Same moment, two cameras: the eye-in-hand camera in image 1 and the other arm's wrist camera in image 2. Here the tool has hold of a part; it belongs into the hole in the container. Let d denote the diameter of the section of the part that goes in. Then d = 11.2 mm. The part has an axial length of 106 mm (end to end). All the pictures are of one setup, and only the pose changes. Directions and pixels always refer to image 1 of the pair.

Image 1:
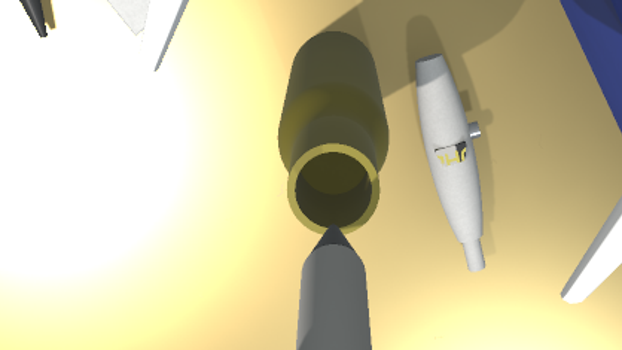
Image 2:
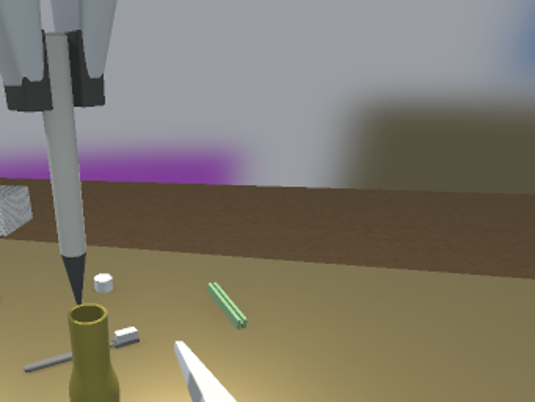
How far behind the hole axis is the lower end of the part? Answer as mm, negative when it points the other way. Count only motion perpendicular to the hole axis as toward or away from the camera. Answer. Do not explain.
+7.5
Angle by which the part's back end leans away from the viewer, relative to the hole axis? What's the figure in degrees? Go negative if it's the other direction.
+1
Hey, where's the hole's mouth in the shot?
(333, 190)
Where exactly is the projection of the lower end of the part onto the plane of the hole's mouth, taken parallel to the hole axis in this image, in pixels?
(333, 227)

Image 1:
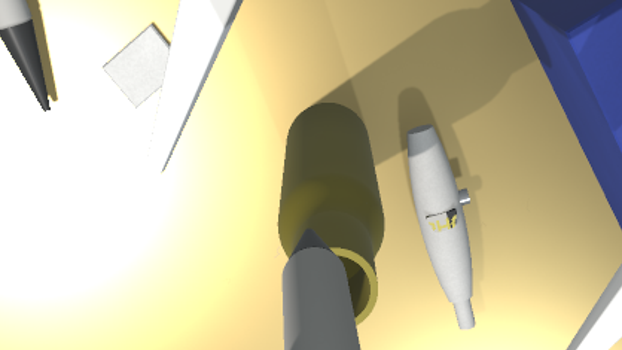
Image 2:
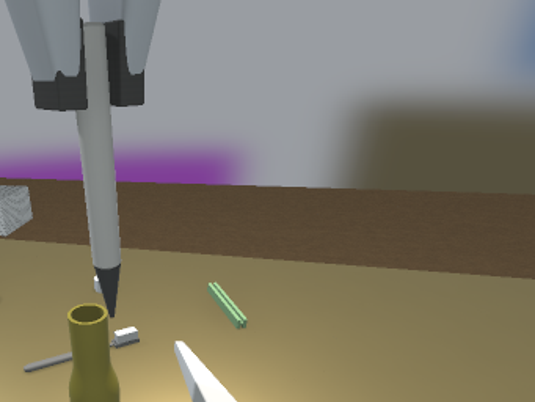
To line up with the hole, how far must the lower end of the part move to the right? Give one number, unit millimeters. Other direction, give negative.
+4.9
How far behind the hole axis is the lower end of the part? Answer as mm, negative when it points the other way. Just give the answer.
-13.3
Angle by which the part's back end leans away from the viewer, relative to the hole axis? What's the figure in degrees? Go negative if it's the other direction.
0
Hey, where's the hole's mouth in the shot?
(333, 290)
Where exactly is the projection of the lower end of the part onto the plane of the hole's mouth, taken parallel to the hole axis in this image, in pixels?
(309, 229)

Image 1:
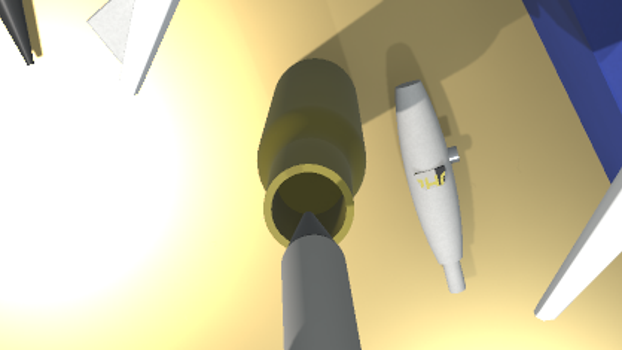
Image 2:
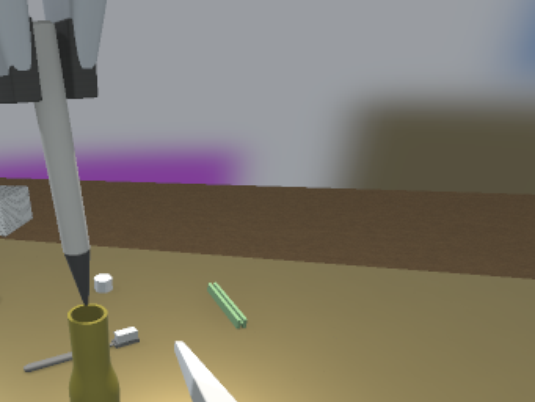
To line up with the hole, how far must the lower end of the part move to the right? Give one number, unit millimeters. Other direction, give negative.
0.0
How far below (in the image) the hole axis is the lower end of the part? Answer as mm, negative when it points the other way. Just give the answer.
+0.1
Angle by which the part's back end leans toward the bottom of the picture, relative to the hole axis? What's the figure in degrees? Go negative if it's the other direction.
+4
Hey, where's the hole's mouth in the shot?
(308, 210)
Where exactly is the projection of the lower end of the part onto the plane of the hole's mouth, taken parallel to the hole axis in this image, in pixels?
(308, 210)

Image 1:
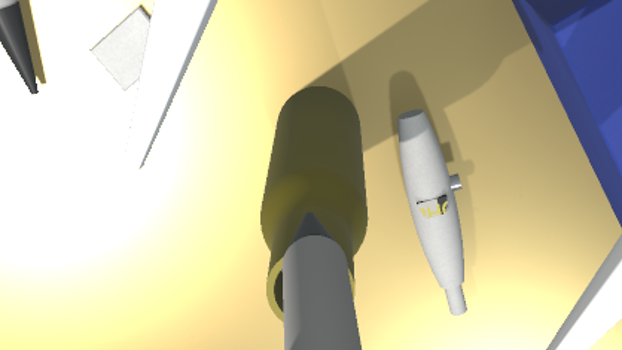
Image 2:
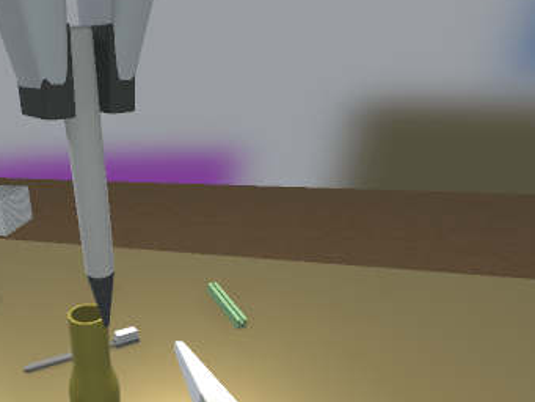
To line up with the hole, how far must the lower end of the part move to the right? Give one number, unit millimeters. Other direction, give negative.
+1.0
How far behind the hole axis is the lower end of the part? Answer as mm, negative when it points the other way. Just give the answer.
-16.5
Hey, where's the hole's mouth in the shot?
(310, 290)
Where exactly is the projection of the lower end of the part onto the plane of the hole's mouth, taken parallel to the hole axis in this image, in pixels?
(310, 214)

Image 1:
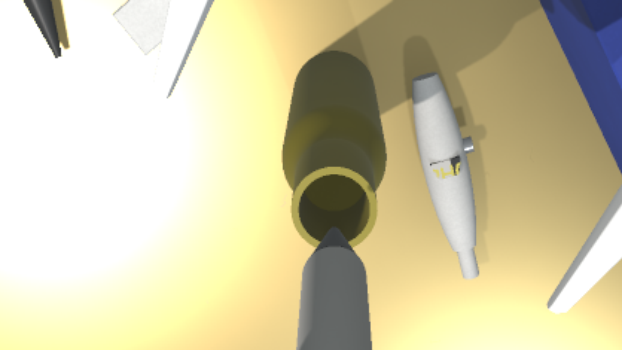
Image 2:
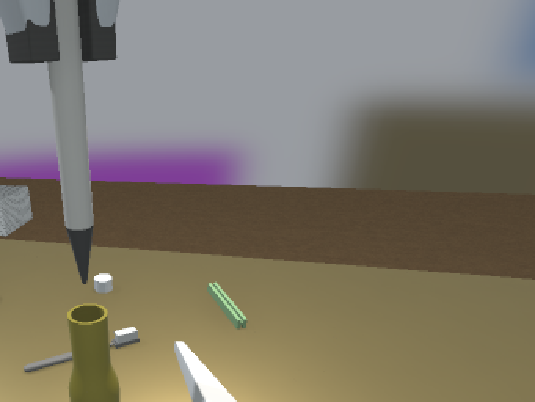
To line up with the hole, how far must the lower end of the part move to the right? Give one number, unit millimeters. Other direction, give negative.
0.0
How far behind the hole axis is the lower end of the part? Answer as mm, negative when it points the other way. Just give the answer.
0.0
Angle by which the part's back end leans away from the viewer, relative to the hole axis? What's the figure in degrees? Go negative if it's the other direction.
0
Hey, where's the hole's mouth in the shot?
(334, 210)
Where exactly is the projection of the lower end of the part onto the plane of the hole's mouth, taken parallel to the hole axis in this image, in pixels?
(334, 210)

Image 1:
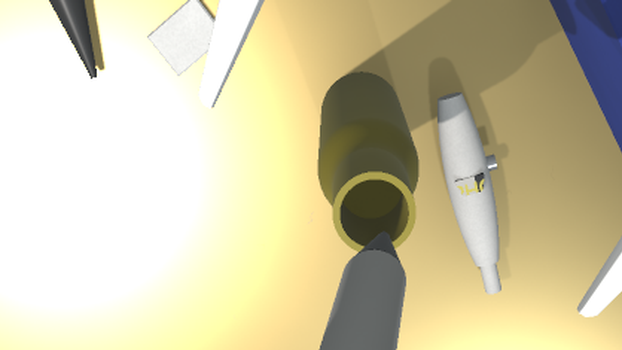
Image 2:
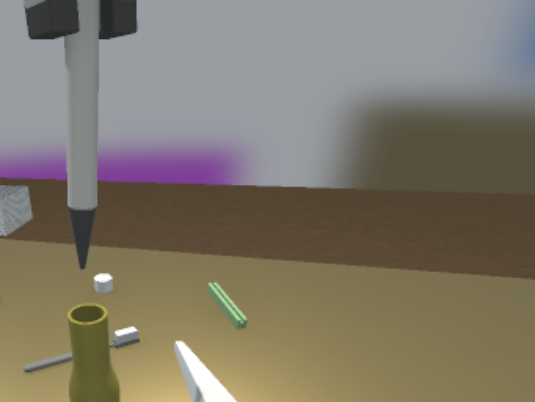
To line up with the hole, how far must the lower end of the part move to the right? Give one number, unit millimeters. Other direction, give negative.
-1.1
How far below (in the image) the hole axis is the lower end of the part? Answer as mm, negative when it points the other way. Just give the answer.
-1.3
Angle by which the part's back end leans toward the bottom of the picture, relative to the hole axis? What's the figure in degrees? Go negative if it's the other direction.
+1
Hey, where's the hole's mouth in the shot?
(374, 213)
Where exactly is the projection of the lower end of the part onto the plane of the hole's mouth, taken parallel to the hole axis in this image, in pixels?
(379, 208)
